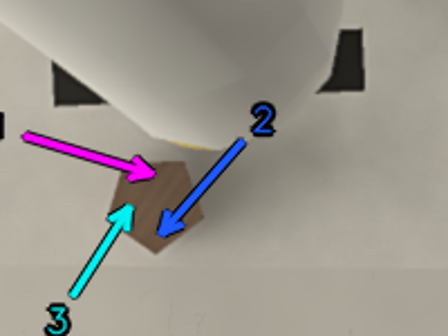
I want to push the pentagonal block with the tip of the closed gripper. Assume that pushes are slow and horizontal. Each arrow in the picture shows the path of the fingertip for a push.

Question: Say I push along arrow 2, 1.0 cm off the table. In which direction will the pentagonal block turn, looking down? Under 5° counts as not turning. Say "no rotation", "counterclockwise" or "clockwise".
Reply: clockwise
